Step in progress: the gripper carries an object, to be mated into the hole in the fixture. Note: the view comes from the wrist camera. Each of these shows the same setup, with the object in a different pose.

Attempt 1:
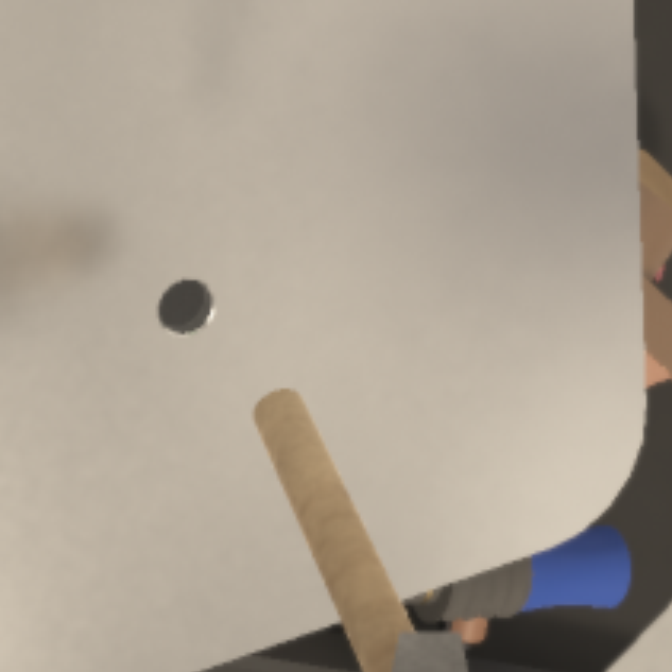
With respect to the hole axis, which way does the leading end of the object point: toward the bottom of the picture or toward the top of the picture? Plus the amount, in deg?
18 degrees up
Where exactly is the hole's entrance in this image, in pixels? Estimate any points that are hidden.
(186, 307)
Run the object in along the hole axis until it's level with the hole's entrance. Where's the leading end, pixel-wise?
(171, 311)
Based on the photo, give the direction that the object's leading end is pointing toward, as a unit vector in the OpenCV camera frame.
[-0.37, -0.48, 0.79]

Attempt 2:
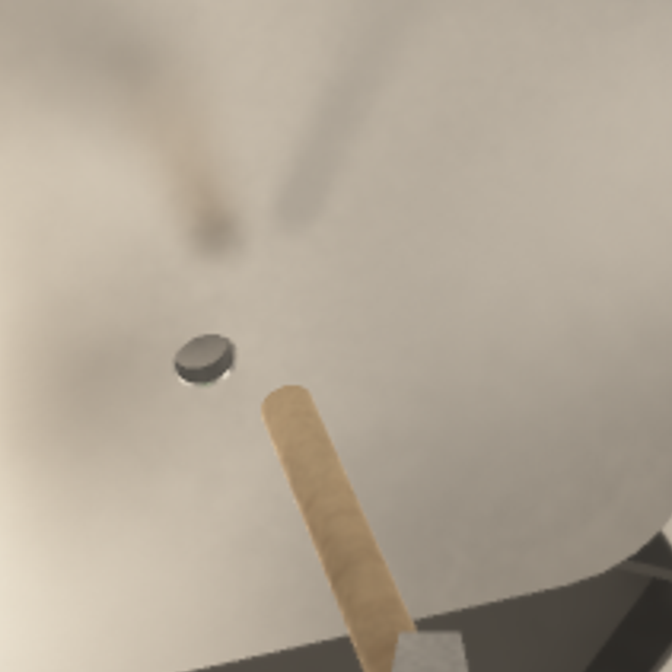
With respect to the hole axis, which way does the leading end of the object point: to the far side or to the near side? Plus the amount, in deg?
2 degrees to the near side
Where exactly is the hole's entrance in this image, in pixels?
(205, 361)
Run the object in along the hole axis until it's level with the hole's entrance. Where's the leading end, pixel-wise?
(249, 316)
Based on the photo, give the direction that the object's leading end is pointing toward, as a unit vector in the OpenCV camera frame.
[-0.35, -0.49, 0.79]

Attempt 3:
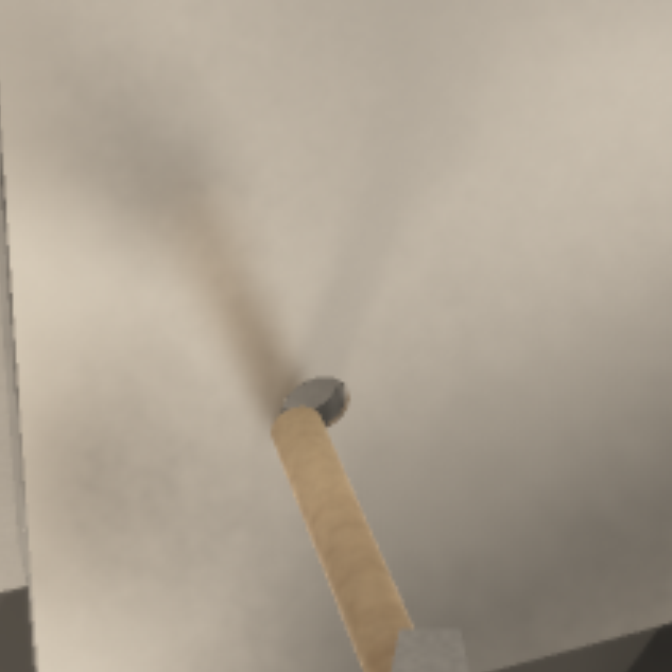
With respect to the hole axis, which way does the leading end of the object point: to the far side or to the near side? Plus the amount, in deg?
3 degrees to the far side
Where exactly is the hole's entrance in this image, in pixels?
(316, 405)
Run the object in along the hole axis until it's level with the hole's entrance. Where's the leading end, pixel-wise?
(295, 426)
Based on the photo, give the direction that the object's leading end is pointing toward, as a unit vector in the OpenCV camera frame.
[-0.33, -0.43, 0.84]

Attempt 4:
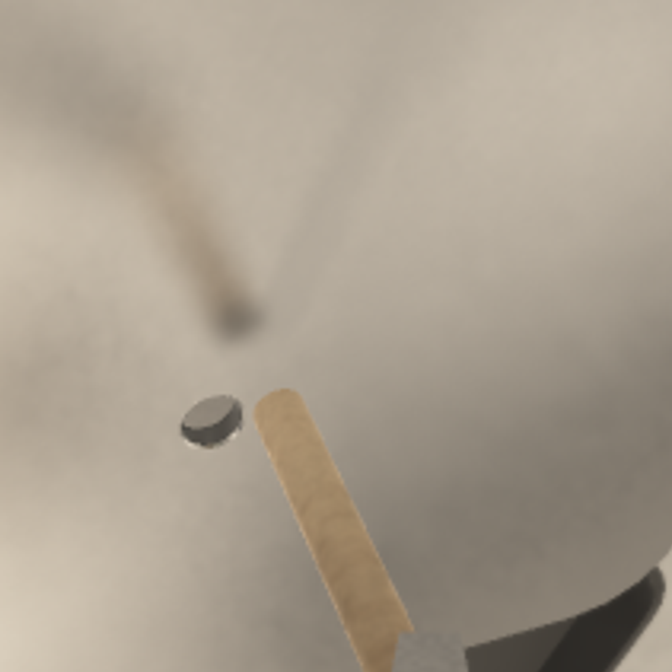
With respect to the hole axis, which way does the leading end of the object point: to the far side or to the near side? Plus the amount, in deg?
0 degrees
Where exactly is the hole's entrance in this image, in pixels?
(213, 422)
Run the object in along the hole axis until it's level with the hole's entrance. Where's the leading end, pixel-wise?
(256, 364)
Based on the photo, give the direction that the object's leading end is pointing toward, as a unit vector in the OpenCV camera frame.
[-0.37, -0.48, 0.79]
